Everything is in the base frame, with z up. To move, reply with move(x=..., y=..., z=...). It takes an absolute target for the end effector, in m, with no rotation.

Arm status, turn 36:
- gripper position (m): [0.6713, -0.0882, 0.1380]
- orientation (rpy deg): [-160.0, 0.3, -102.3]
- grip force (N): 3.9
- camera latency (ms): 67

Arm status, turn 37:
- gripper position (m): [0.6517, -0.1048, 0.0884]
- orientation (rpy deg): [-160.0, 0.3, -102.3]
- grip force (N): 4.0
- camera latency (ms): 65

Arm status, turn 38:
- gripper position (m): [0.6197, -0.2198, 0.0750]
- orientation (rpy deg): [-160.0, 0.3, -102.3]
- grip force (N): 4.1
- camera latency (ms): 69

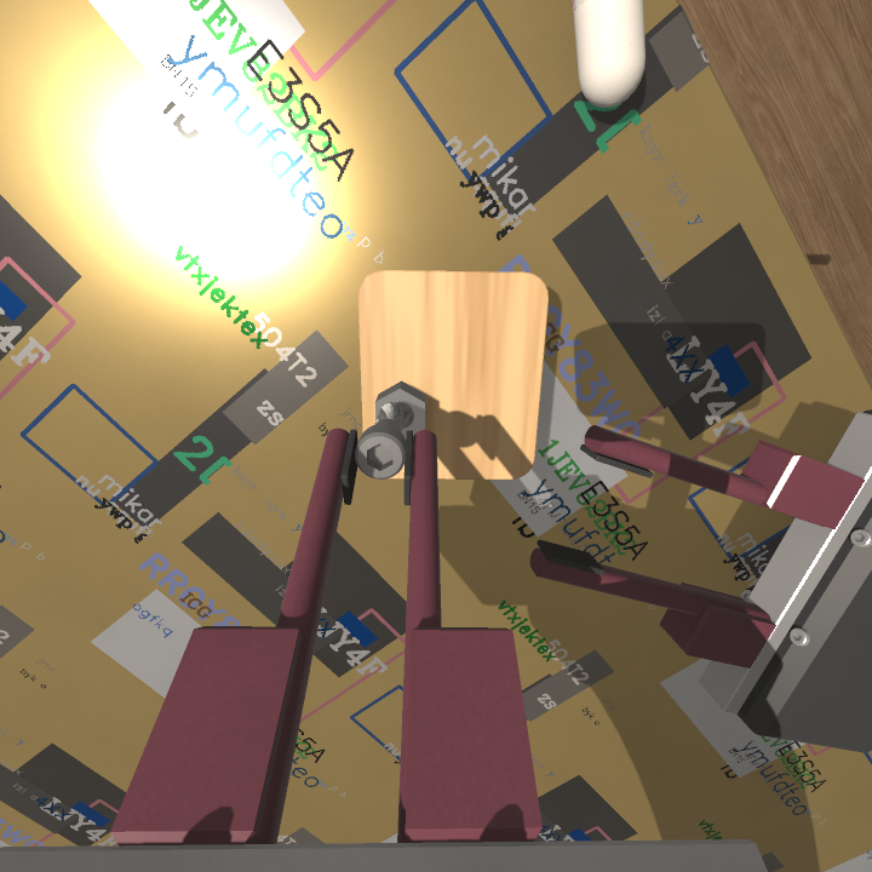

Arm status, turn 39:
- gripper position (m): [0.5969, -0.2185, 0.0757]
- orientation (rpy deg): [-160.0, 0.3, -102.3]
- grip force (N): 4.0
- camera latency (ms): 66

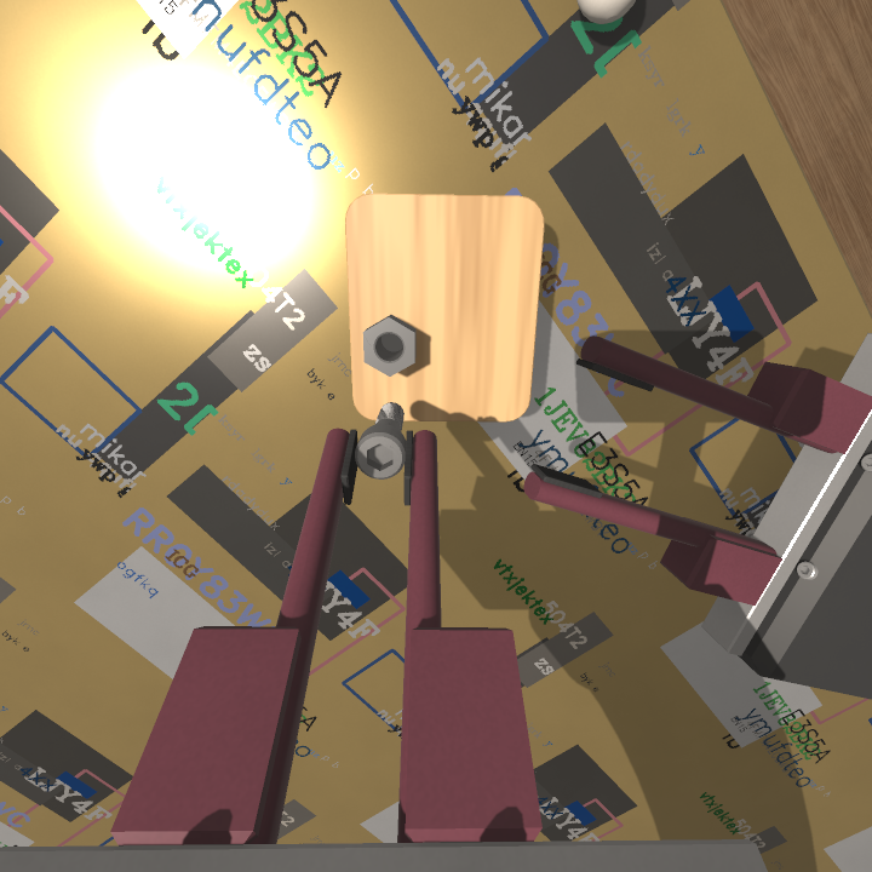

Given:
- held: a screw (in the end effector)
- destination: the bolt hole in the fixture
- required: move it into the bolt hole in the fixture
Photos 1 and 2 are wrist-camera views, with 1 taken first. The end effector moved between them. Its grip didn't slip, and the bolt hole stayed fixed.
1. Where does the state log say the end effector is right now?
[0.5969, -0.2185, 0.0757]
